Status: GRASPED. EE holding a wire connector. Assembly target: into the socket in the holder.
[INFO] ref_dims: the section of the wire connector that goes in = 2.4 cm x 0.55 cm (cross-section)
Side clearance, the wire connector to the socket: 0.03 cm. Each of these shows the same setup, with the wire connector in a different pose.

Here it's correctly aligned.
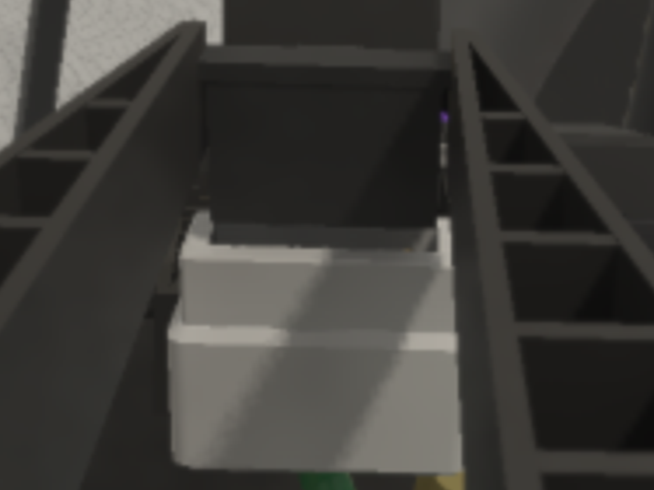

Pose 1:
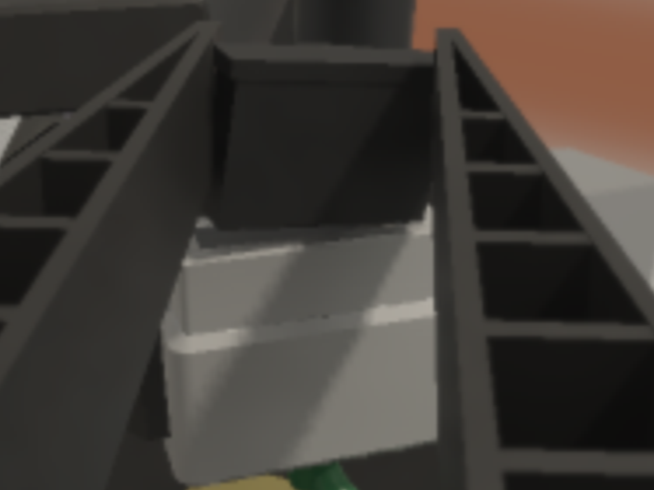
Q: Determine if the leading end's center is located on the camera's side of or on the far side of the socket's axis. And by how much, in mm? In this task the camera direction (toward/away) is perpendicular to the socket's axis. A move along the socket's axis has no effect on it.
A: Camera's side, 3 mm
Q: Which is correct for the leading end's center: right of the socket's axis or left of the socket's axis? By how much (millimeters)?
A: Right, 1 mm
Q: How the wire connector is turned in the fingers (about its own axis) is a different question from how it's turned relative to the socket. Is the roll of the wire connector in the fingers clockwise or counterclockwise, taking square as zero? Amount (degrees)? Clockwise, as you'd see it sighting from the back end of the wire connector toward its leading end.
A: Counterclockwise, 29°
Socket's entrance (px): (307, 224)
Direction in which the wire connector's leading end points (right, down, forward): [-0.16, 0.95, 0.27]
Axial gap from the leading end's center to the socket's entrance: 2 mm

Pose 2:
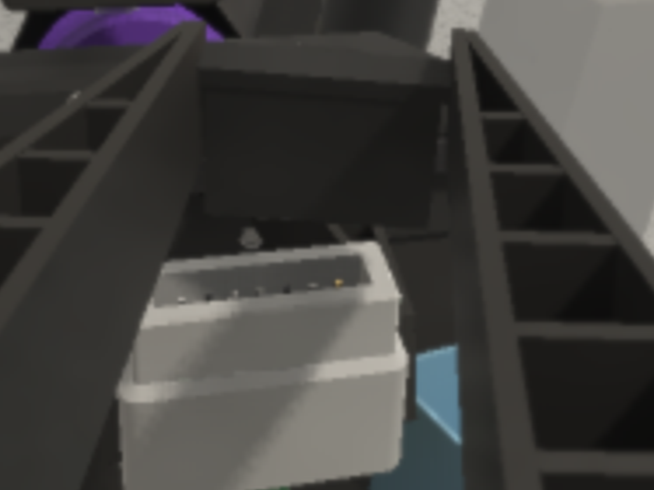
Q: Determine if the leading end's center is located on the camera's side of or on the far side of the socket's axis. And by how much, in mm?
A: Camera's side, 1 mm
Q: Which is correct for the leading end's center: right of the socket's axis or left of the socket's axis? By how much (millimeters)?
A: Right, 6 mm
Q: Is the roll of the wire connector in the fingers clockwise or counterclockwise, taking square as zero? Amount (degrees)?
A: 0°
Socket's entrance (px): (261, 279)
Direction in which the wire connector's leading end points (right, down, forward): [-0.08, 0.86, 0.50]
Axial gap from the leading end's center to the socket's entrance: 10 mm

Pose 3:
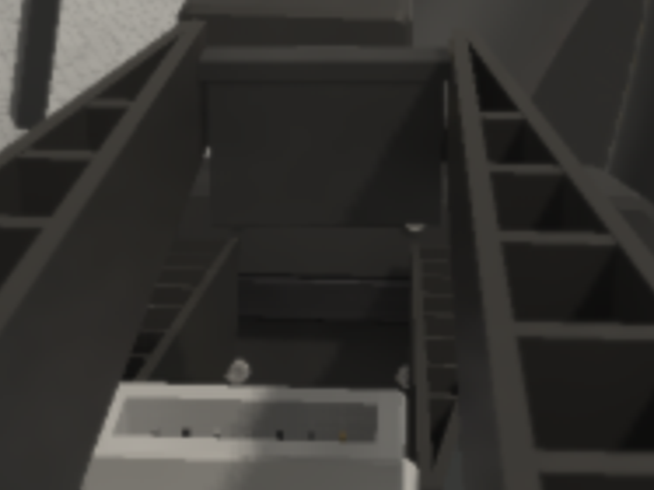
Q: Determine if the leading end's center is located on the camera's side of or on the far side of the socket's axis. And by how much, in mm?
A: Far side, 19 mm
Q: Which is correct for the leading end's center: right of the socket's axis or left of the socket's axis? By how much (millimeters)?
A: Right, 8 mm
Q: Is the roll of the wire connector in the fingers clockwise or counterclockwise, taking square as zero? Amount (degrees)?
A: Counterclockwise, 4°
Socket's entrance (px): (248, 419)
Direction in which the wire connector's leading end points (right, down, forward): [-0.02, 0.96, 0.29]
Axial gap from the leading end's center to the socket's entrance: 11 mm

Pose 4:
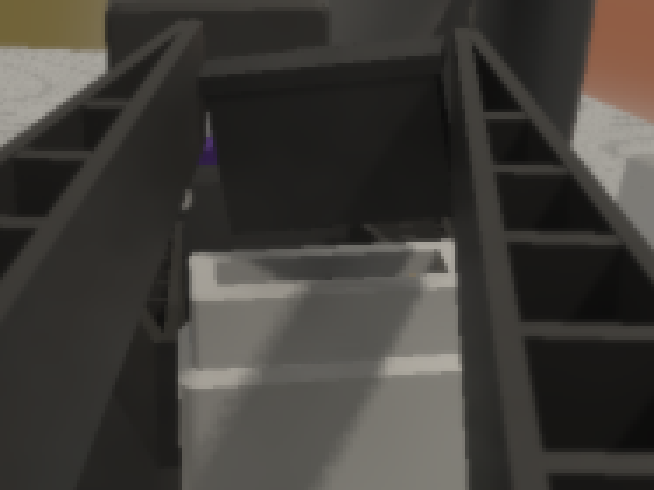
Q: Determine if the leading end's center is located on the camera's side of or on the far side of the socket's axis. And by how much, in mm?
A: Far side, 2 mm
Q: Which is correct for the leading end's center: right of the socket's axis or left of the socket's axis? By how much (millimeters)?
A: Right, 2 mm
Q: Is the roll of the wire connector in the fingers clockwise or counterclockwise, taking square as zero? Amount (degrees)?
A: Clockwise, 6°
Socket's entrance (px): (331, 266)
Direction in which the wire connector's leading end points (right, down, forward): [0.13, 0.93, 0.34]
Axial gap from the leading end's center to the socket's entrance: 5 mm

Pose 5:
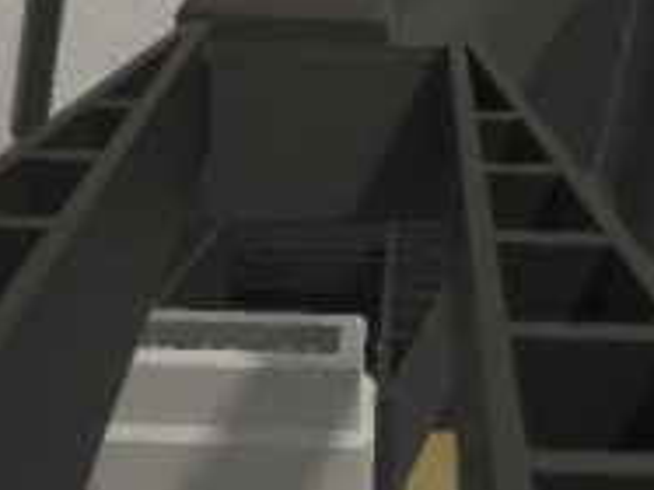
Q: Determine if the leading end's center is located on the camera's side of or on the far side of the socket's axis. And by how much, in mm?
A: Camera's side, 8 mm
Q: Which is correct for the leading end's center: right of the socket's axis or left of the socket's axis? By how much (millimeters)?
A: Right, 10 mm
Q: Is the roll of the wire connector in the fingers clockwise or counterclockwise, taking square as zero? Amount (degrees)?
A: Counterclockwise, 9°
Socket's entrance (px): (232, 336)
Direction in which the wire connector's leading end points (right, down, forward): [-0.01, 1.00, 0.01]
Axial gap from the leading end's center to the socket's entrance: 18 mm

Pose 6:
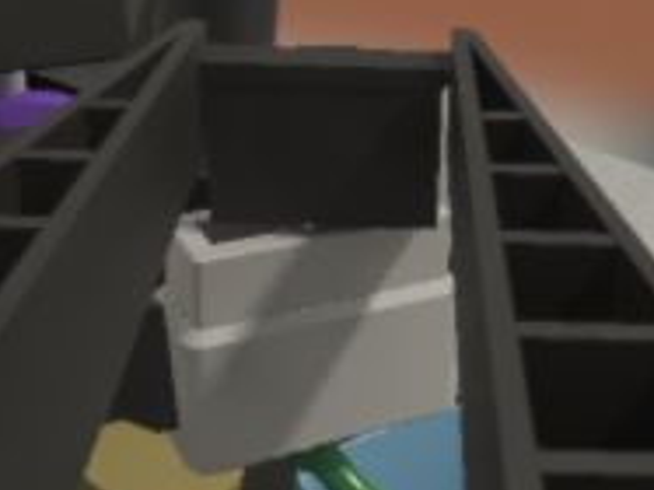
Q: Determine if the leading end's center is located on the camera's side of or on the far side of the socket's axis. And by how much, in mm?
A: Camera's side, 3 mm
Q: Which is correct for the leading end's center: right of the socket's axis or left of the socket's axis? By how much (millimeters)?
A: Right, 2 mm
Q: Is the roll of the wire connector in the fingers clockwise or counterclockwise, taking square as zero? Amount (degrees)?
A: 0°
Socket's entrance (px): (309, 213)
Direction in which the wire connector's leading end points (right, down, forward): [-0.03, 0.94, 0.35]
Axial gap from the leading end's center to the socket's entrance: 1 mm

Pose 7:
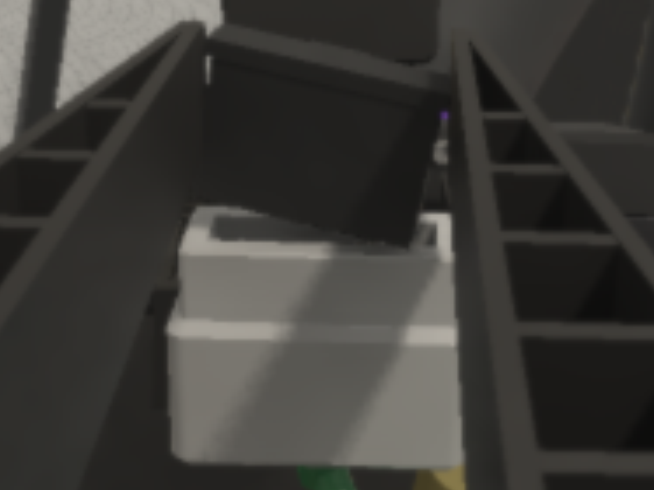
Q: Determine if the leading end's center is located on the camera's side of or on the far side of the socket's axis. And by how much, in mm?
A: Camera's side, 1 mm
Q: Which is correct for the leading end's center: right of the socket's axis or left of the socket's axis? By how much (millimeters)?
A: Left, 2 mm
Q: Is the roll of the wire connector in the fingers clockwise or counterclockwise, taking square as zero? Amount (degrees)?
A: Clockwise, 9°
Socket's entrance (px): (324, 231)
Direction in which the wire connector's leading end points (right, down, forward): [-0.19, 0.92, 0.35]
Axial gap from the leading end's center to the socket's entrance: 2 mm
